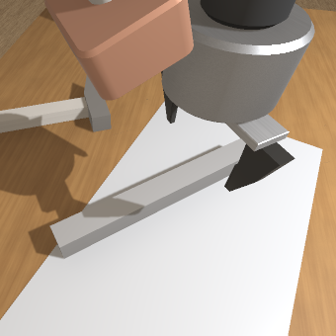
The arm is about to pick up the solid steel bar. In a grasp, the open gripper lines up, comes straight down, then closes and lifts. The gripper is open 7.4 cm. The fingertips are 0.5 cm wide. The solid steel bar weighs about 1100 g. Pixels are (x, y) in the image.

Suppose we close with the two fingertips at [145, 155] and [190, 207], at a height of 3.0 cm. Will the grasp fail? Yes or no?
Yes
